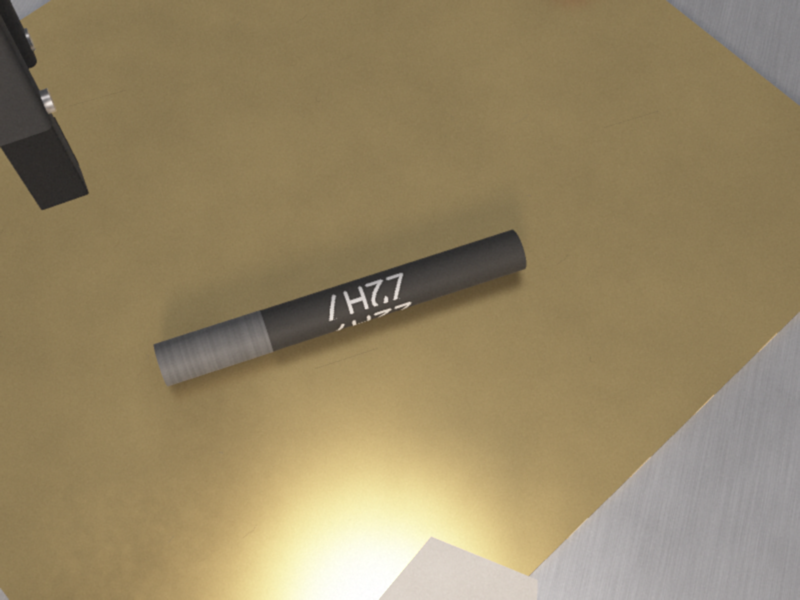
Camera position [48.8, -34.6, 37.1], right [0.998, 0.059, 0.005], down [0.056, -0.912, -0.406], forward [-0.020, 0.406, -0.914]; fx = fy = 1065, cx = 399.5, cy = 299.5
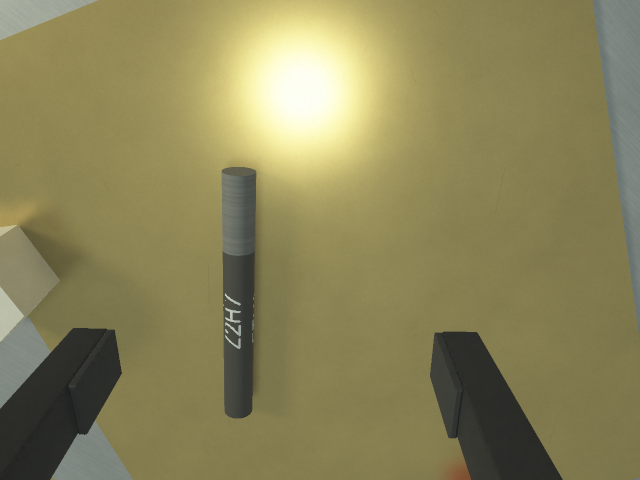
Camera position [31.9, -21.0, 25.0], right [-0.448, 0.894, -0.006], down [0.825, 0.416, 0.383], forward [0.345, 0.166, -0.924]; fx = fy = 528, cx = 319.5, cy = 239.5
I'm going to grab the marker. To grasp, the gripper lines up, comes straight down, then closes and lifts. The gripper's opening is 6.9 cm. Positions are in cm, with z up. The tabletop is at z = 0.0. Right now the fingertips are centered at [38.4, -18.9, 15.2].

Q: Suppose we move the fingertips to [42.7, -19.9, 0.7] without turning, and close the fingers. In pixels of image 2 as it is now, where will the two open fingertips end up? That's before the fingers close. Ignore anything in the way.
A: [177, 240] and [316, 241]

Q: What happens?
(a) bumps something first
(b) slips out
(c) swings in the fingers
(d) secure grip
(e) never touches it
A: d
